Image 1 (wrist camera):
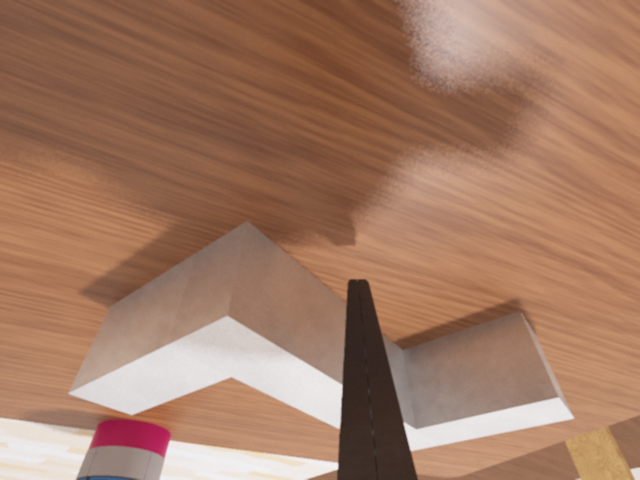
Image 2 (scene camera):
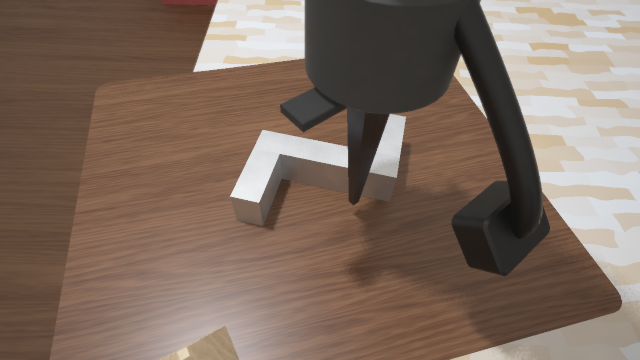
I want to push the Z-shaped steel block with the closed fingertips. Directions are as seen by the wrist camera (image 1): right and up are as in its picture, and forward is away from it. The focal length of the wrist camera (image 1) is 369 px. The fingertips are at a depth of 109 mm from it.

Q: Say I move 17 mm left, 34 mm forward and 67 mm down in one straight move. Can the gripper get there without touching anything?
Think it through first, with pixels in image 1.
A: Path of the gripper's tip: (357, 283) to (304, 444)
Height above the table: 14 mm to 37 mm
After 19 mm, a finger hits the Z-shaped steel block at (329, 378).
Answer: No
